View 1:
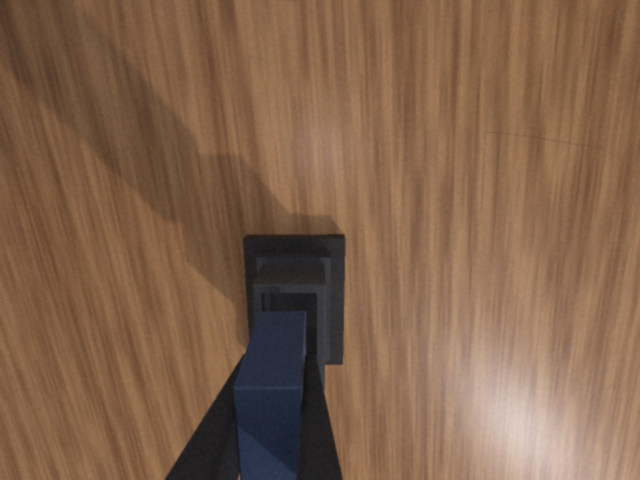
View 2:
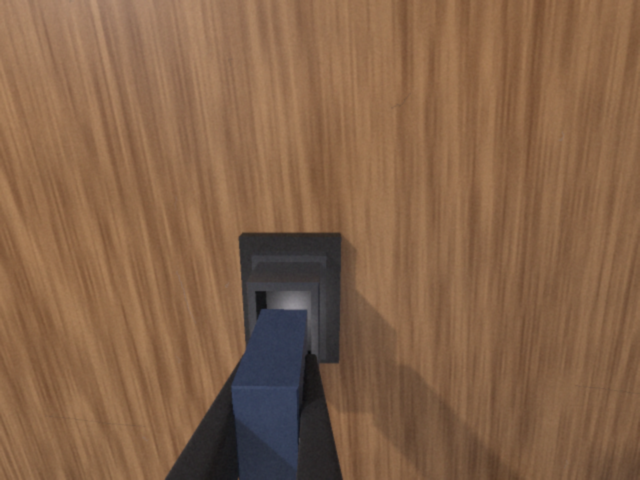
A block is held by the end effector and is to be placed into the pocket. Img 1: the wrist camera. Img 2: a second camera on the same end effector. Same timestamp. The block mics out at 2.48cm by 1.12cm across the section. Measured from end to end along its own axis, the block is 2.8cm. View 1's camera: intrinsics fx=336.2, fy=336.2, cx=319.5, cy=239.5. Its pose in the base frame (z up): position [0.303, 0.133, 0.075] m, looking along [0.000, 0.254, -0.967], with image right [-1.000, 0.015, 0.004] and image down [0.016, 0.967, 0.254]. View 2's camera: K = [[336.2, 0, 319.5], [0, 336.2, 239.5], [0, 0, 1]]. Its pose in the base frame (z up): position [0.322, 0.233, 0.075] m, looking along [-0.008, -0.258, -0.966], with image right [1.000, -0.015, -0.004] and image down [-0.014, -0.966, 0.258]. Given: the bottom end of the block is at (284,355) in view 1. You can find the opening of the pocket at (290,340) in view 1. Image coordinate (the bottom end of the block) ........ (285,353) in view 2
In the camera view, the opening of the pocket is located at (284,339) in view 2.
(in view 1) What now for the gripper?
It's lined up and straight, so slide it straight in.
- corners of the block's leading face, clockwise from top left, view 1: (259,310), (305,310), (306,396), (264,396)
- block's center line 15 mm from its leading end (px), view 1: (277,396)
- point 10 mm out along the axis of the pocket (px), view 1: (287,362)
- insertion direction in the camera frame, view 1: [0.00, -0.25, 0.97]
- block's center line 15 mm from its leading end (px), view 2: (277,394)
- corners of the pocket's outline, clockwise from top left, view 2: (255,291), (310,291), (311,383), (260,383)
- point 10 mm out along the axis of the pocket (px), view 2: (280,361)
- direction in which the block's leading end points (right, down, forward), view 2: [0.01, -0.26, 0.96]
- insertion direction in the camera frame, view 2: [0.00, -0.26, 0.97]
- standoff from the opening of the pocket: 6.7 mm
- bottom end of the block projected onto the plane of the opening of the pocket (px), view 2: (288,338)
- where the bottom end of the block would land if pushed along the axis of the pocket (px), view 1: (286,341)
